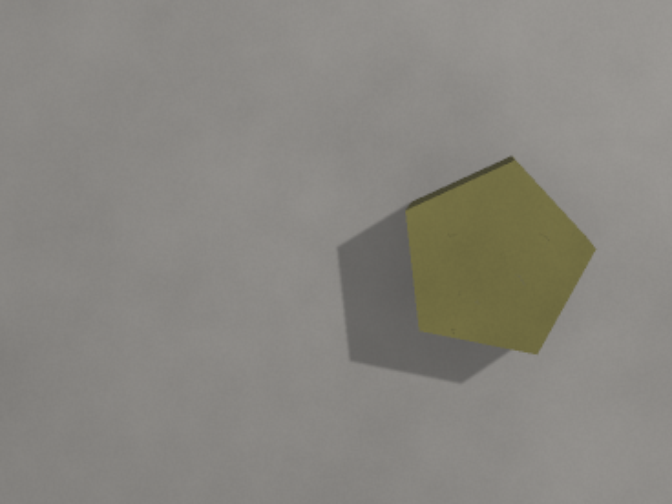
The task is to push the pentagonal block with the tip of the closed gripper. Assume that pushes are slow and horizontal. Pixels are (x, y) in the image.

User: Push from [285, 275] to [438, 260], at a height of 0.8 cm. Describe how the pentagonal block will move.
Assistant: It slides along with almost no turn.
